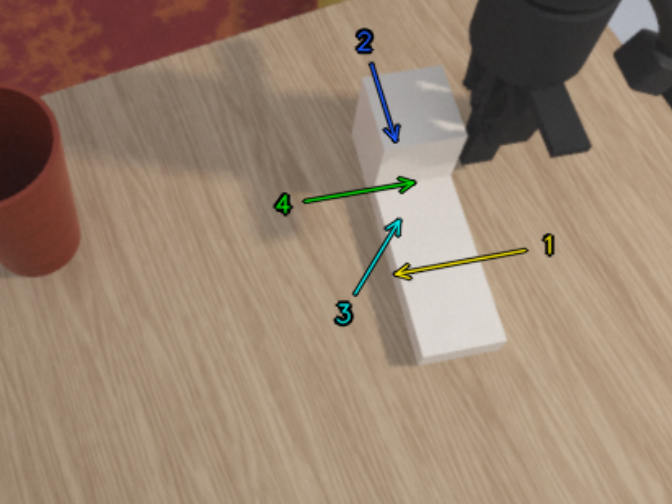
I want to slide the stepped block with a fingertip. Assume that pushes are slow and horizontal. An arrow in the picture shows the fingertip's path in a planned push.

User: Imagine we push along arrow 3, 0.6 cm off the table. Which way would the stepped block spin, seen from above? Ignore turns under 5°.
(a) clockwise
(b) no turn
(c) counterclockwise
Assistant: c
